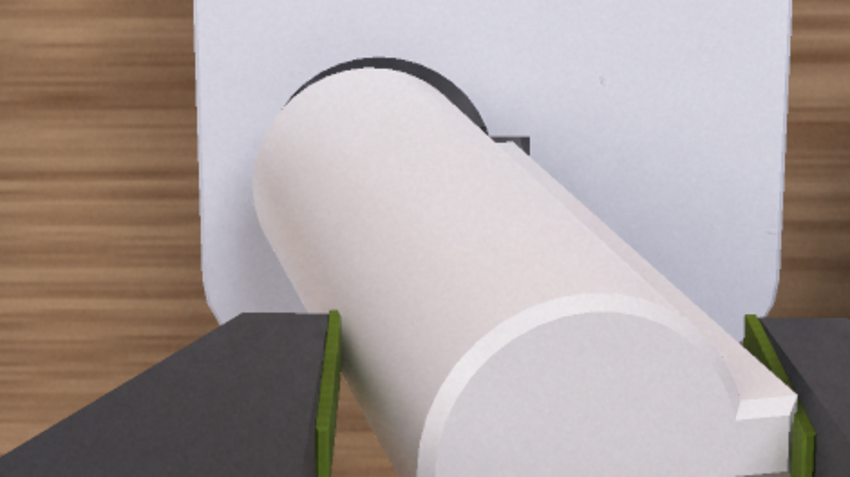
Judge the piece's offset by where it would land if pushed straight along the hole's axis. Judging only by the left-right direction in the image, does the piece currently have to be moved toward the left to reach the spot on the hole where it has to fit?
No
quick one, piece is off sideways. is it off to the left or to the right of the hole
to the left
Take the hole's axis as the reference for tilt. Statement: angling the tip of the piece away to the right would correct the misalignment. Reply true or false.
true
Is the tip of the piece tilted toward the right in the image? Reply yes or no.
no
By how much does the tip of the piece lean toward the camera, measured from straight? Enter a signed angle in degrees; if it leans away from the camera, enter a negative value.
-5°
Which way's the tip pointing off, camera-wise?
Away from the camera.
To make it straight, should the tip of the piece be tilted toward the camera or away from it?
The tip should be tilted 5° toward the camera.
